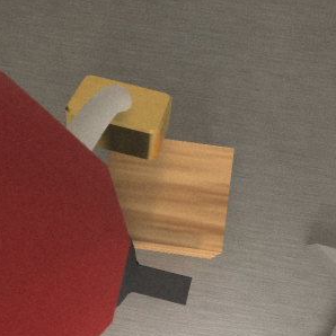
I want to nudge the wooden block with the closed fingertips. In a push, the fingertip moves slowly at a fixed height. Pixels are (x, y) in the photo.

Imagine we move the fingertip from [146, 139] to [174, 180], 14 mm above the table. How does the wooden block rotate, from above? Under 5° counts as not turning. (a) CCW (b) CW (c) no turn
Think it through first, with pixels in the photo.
In the photo, it goes mostly down.
The center of mass is at [167, 202]. Projected to the push's height, it's at [167, 208].
The push's line passes right of the center of mass.
Pushing down, right of the center of mass, turns it clockwise.
Answer: b
